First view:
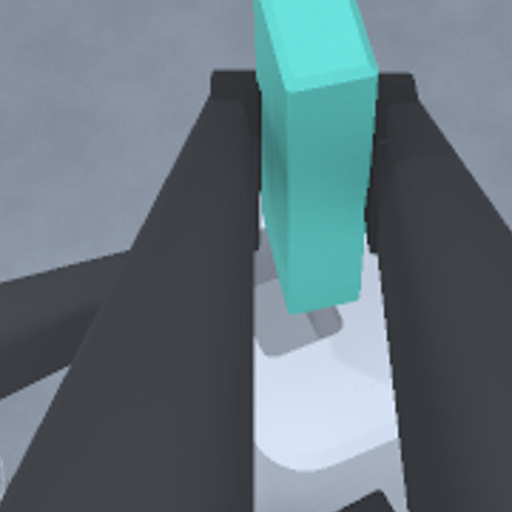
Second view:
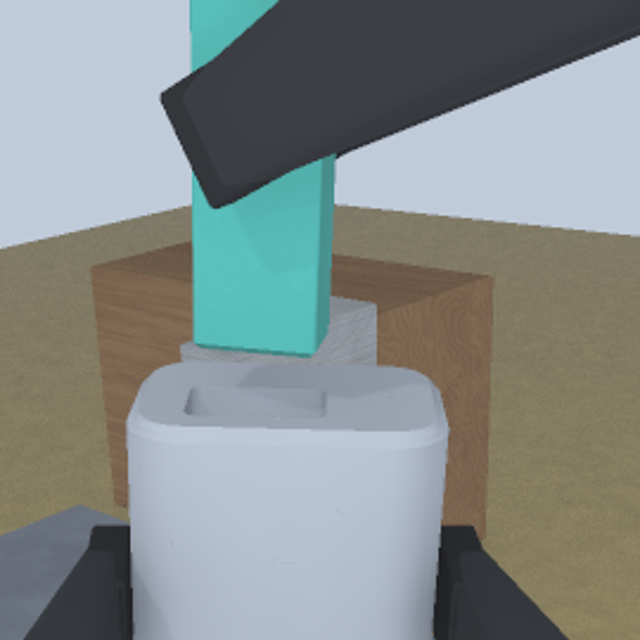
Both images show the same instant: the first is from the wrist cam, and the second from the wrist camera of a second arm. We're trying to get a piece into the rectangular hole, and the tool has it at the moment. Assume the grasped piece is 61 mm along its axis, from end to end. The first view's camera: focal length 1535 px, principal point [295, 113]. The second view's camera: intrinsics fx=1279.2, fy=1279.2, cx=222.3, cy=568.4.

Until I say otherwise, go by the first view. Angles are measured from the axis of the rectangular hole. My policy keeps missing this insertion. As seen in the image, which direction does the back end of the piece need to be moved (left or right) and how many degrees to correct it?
Right, 2.2 degrees

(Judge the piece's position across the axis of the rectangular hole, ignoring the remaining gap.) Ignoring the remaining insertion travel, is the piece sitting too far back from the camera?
Yes.

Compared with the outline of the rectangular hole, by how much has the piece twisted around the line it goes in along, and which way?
Clockwise, 11.0°.

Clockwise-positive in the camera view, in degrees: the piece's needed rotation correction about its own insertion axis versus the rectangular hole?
-11.0°

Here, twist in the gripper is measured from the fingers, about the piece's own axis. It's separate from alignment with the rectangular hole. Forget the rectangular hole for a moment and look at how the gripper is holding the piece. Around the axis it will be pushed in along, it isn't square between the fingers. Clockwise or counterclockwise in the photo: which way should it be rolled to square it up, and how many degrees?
clockwise, 13.2 degrees

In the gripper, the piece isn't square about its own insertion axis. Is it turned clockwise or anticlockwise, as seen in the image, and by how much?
anticlockwise, 13.2°

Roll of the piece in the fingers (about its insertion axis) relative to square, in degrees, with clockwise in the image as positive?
-13.2°

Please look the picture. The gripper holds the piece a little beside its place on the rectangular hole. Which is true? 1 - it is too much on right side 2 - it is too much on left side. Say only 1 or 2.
1

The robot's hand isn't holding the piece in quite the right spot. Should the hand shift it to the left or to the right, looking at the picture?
It should shift it to the left.

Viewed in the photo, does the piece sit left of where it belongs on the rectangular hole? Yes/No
No
